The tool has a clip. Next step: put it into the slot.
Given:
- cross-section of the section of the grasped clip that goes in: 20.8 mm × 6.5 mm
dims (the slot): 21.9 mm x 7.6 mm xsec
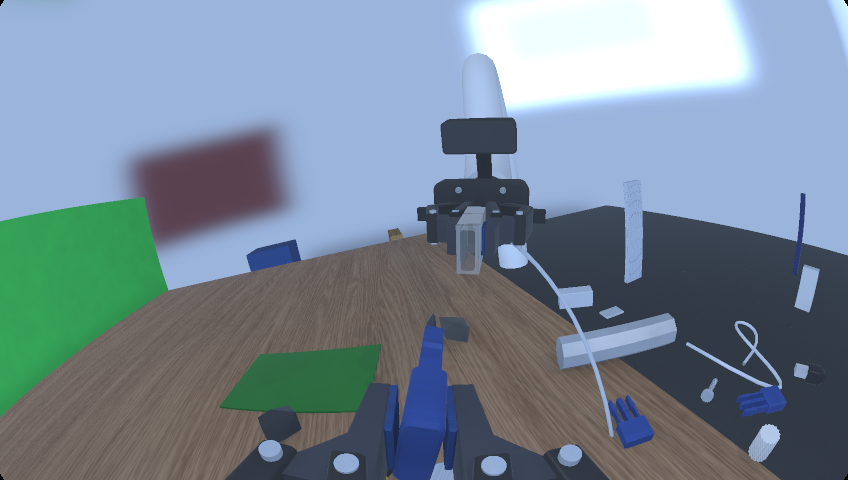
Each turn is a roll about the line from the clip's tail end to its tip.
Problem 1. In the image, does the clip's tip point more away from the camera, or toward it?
away
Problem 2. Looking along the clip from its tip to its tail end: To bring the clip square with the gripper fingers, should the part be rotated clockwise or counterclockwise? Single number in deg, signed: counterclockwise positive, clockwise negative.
-7
